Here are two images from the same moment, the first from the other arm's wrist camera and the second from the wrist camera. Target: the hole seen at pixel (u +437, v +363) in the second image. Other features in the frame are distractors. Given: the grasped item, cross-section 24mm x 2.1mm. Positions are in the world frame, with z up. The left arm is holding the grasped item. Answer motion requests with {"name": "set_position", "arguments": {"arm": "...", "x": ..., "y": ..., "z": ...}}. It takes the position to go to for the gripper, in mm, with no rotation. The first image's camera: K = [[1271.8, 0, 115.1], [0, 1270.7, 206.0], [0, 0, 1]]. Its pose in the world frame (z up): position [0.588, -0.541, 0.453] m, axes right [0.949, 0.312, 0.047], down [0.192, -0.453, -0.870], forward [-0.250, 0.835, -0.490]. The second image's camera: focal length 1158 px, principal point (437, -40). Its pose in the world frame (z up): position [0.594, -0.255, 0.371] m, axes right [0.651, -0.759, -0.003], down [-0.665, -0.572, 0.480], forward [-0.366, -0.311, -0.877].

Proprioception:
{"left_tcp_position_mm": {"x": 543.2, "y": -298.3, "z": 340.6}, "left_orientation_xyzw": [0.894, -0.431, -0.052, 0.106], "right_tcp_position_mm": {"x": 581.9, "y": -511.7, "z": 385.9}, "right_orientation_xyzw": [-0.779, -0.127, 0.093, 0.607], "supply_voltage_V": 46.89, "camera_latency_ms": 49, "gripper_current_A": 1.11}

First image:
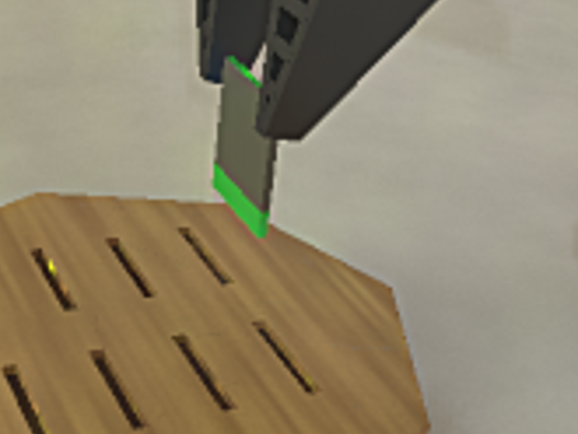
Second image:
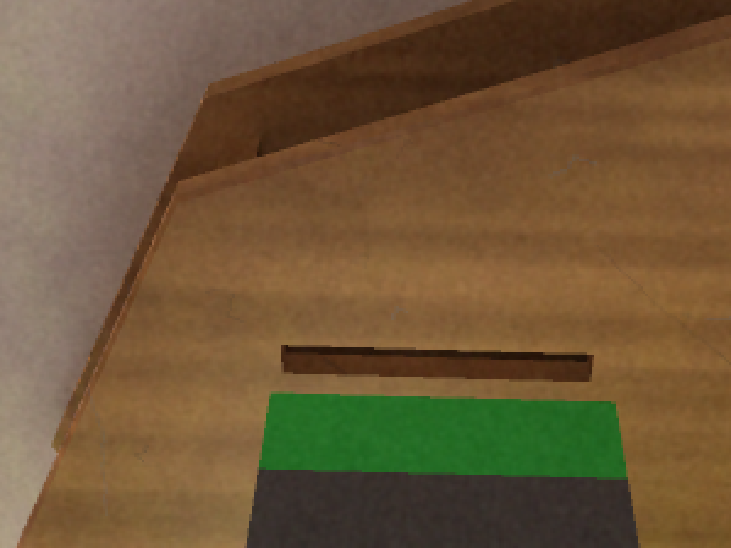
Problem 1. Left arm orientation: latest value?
[0.894, -0.431, -0.052, 0.106]
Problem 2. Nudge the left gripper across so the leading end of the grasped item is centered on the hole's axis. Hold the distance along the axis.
{"name": "set_position", "arguments": {"arm": "left", "x": 537.5, "y": -302.6, "z": 340.6}}
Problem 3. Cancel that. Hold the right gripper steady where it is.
{"name": "set_position", "arguments": {"arm": "right", "x": 581.9, "y": -511.7, "z": 385.9}}
